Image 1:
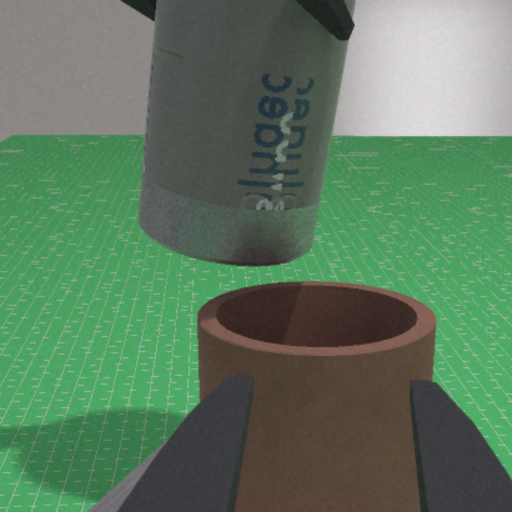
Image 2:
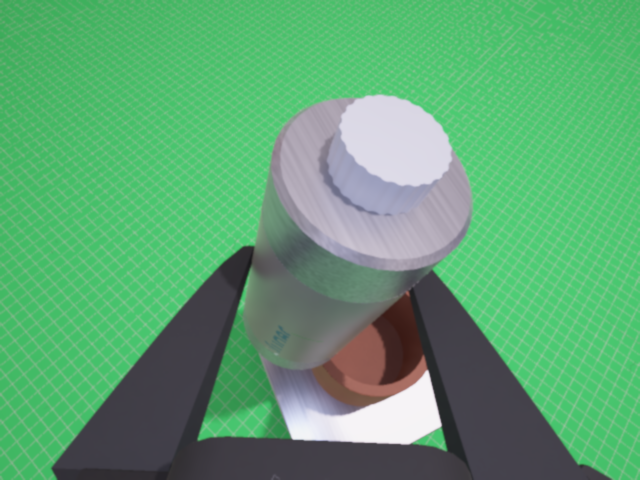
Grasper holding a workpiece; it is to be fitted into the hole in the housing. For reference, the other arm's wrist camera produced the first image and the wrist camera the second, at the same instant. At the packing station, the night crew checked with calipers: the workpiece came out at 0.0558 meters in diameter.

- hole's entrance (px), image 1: (316, 313)
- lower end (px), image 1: (225, 235)
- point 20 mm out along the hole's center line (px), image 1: (317, 246)
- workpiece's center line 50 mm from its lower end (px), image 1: (246, 75)
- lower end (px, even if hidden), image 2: (297, 315)
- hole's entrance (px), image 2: (374, 329)
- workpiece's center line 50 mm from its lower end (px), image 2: (318, 277)
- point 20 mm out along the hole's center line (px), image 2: (380, 319)
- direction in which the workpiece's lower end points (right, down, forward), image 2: [-0.22, 0.47, 0.85]
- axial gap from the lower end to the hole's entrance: 15.4 mm
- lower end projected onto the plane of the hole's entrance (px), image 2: (297, 323)
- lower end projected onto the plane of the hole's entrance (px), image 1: (226, 282)

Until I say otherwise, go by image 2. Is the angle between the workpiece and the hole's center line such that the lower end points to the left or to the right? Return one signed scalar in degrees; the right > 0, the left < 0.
-9

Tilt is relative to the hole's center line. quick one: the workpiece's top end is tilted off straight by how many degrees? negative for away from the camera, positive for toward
-5°

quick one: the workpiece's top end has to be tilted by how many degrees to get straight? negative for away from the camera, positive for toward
+5°

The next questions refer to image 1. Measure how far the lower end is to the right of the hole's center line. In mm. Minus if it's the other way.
-27.7
